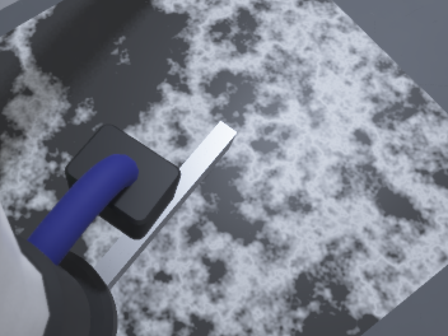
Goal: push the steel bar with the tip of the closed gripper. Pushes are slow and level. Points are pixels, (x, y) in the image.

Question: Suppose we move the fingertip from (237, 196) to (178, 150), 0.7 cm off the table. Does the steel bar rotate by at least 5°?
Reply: Yes.
